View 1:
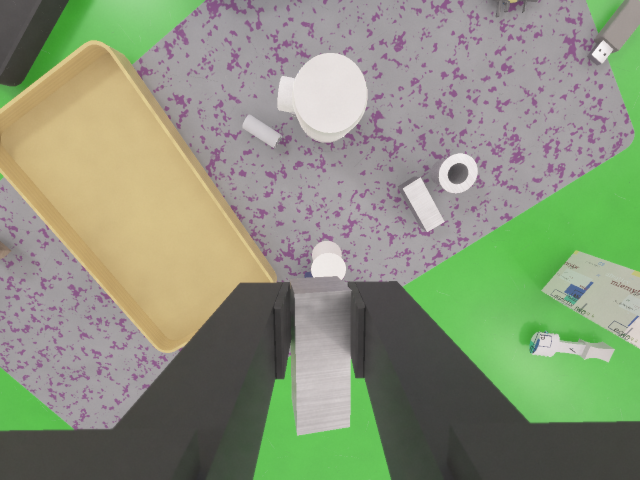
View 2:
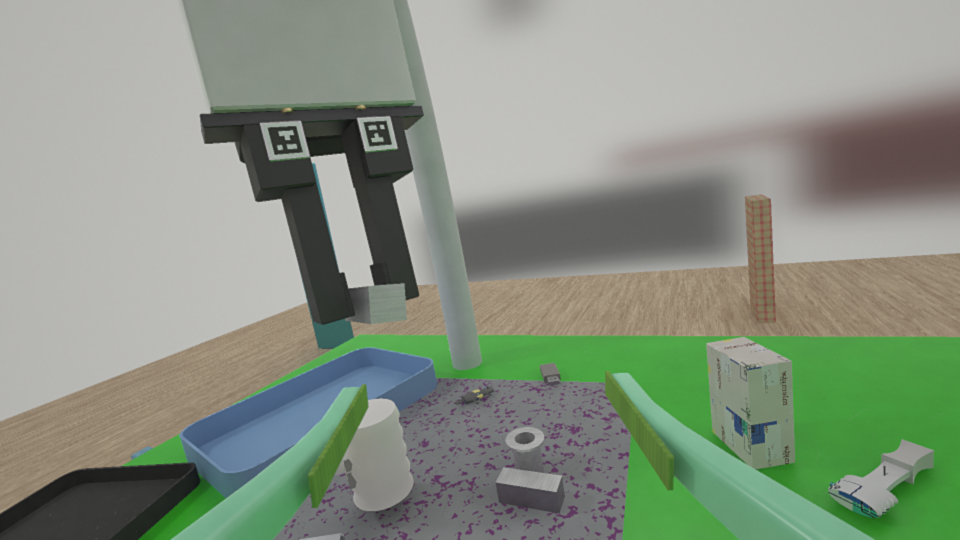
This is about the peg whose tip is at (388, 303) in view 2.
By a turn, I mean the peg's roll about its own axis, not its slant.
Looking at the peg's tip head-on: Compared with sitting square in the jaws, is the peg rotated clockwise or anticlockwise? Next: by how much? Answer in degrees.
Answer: Clockwise, 11°
